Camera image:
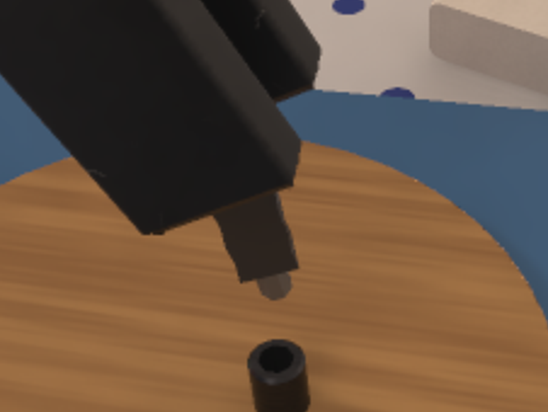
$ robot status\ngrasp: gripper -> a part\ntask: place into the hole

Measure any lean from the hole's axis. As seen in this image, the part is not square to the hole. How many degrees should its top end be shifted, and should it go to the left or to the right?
6 degrees, to the right
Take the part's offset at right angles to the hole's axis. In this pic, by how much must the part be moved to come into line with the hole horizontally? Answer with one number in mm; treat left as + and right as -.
+1.2 mm
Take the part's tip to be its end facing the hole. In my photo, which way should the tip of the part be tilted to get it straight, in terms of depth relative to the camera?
Toward the camera
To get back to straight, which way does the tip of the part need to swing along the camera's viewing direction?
Toward the camera
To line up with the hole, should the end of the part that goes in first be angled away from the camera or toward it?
toward
